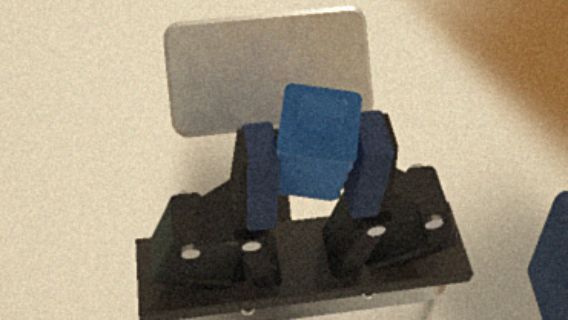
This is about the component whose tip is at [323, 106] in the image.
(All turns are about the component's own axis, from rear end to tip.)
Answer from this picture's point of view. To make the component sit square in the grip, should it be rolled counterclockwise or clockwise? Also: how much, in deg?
Counterclockwise, 16°
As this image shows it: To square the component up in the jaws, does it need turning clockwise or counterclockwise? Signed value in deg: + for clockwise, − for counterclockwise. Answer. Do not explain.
-16
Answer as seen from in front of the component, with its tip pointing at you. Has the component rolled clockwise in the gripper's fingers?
Yes
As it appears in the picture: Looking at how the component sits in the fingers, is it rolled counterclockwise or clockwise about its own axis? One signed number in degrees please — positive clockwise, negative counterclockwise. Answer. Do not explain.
16
